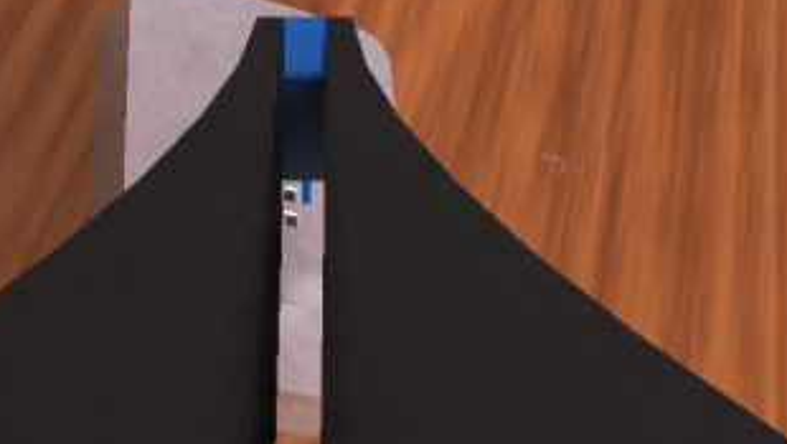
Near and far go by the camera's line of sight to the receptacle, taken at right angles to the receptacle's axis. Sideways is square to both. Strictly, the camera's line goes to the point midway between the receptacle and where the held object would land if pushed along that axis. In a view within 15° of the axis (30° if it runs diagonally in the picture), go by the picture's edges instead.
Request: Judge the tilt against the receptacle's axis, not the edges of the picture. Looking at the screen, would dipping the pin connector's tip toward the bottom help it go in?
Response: No
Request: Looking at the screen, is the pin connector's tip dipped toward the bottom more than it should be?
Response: Yes
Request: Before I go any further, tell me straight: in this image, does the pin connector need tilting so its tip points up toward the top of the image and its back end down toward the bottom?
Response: Yes
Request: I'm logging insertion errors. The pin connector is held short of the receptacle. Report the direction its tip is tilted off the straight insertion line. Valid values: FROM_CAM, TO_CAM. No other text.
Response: FROM_CAM
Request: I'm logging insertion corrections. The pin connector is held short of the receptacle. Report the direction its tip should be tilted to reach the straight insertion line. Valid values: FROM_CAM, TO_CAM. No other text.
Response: TO_CAM
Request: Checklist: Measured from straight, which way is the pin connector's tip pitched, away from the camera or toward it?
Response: The tip is pitched 19° away from the camera.
